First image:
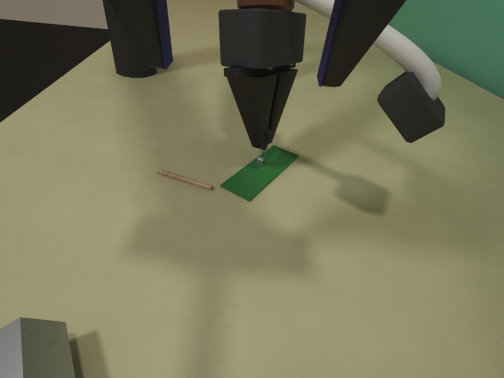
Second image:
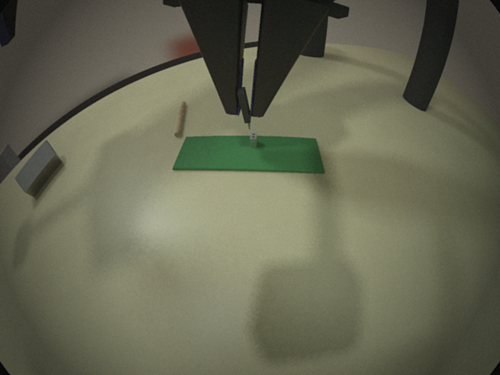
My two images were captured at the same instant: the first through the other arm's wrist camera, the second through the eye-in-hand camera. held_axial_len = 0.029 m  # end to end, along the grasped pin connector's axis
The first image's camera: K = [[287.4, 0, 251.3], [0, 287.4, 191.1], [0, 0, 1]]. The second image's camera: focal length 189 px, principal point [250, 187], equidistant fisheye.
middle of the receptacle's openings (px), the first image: [260, 158]
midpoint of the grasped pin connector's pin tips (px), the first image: [261, 153]
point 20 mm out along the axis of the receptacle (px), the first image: [263, 140]
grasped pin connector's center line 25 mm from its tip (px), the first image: [267, 133]
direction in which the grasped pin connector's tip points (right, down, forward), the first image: [-0.20, 0.62, 0.76]
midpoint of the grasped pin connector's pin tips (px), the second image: [249, 127]
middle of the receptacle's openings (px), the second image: [253, 135]
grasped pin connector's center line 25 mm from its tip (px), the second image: [242, 95]
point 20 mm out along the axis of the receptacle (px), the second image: [252, 108]
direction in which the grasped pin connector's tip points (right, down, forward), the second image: [0.15, 0.42, 0.89]
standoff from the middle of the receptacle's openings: 7 mm
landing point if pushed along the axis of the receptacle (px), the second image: [250, 136]
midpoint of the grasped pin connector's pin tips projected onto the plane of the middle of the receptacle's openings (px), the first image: [260, 159]

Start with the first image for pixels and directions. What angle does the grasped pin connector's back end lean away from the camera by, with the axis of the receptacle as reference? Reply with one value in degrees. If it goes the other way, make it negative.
-11

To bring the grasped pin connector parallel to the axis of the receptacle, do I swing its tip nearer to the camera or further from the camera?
nearer

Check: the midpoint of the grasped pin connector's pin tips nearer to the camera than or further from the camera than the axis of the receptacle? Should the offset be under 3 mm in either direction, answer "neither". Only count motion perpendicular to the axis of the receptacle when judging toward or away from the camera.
neither

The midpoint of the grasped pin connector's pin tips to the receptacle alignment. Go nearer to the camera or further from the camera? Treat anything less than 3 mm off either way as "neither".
neither

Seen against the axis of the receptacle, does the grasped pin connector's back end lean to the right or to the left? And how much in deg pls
right, 7°

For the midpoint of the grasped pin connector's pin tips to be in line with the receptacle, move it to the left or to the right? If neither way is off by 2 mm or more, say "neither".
neither

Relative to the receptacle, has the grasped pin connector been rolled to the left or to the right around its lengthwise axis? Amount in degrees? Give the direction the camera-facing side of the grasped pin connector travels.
Hard to tell from this view: probably between 10° left and 56° right. I'd look again from closer, or from another side.

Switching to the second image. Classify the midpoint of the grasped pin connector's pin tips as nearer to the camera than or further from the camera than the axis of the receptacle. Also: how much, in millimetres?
nearer, 1 mm
